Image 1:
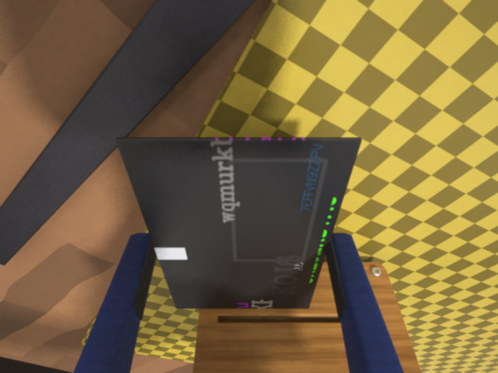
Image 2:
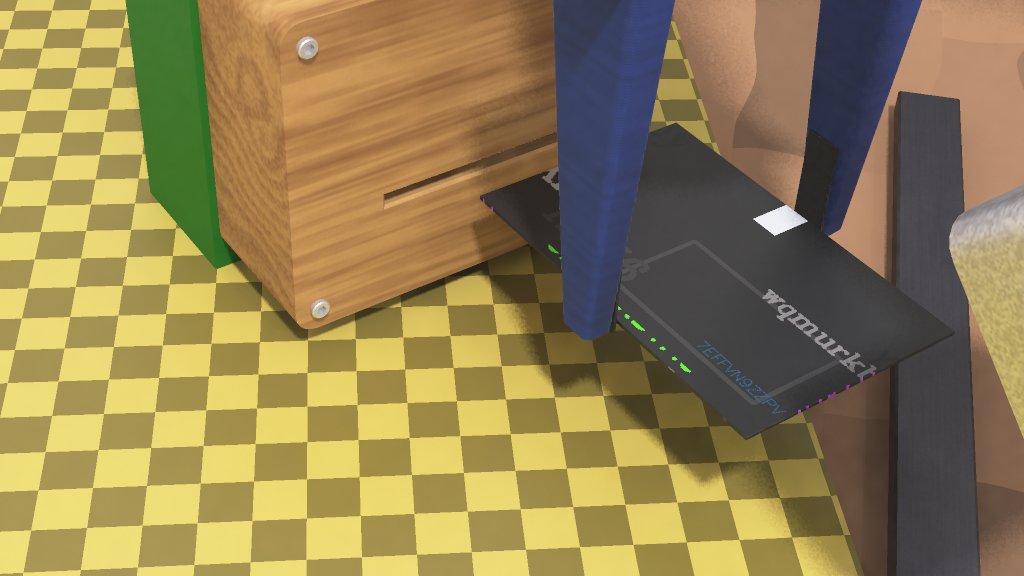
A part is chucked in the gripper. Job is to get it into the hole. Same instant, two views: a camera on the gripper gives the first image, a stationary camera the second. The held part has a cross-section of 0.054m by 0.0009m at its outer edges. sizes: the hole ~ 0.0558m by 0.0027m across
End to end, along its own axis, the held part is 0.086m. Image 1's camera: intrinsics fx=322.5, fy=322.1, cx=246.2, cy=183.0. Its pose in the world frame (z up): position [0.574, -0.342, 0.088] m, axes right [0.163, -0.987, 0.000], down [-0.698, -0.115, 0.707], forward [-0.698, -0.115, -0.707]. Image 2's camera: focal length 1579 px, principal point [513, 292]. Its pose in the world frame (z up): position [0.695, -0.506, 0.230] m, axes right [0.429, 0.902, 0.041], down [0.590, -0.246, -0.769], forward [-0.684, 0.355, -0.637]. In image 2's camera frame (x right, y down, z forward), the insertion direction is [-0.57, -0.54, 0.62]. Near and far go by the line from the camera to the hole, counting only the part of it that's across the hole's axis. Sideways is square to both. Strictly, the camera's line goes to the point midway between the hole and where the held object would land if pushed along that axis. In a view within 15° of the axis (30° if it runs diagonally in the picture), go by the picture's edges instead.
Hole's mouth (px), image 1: [283, 318]
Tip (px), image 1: [242, 307]
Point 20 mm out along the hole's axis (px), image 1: [287, 296]
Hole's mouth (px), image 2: [495, 161]
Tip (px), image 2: [580, 159]
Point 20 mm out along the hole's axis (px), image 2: [549, 207]
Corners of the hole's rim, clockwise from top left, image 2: [386, 195], [598, 119], [597, 129], [386, 206]
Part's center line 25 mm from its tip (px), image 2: [651, 217]
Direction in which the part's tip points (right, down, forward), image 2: [-0.57, -0.54, 0.62]
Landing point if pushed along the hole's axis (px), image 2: [559, 141]
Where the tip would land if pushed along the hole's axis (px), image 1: [242, 315]
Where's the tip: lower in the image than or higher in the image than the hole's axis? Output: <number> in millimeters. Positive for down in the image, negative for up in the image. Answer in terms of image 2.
-12.4
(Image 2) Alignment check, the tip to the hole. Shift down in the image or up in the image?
Down
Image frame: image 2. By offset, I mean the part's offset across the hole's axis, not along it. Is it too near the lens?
No
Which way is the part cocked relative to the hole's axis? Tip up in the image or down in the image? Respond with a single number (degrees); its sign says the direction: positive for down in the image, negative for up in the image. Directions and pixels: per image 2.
0.0
